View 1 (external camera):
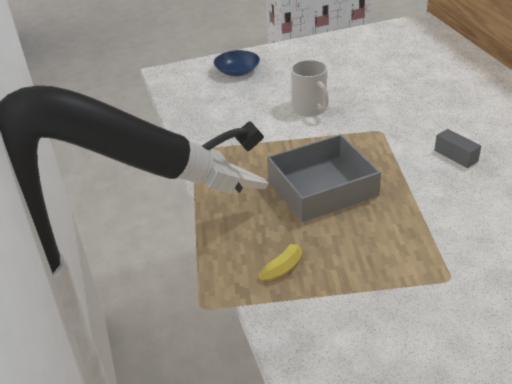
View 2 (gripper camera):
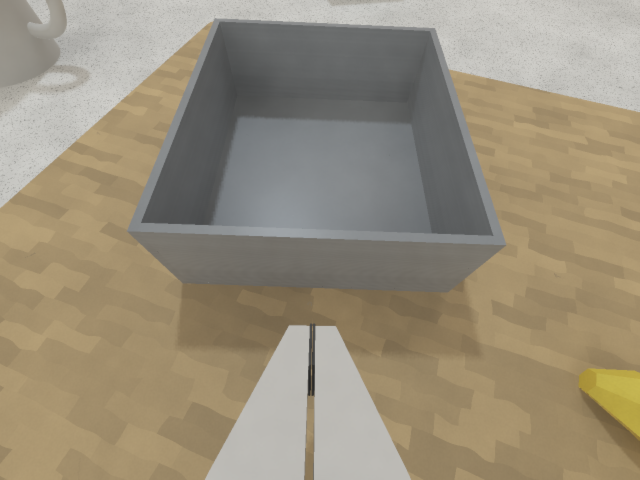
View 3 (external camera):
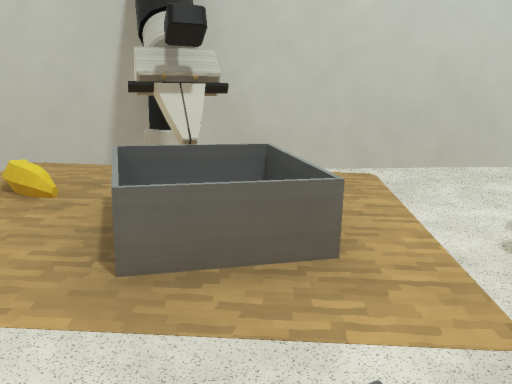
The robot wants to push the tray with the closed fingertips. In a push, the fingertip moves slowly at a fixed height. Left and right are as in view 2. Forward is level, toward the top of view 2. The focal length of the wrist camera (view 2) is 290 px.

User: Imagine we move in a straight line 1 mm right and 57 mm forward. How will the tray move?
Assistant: It slides along with almost no turn.

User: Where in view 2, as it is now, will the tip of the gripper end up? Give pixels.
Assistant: (317, 200)

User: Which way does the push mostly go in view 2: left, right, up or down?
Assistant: up
